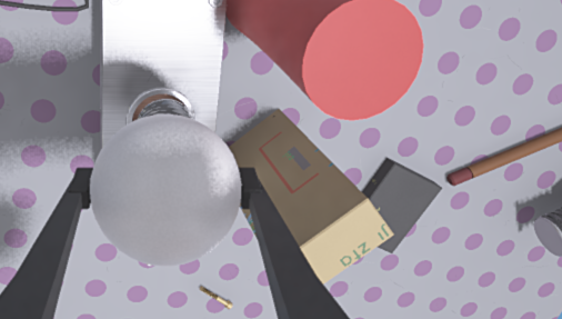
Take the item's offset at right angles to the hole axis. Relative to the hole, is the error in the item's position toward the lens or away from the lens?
Toward the lens
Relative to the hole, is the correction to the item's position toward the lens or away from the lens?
Away from the lens
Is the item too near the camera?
Yes
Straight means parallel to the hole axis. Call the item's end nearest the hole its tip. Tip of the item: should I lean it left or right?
Left.
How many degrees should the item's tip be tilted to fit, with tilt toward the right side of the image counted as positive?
-8°
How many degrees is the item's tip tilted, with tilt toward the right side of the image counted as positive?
8°
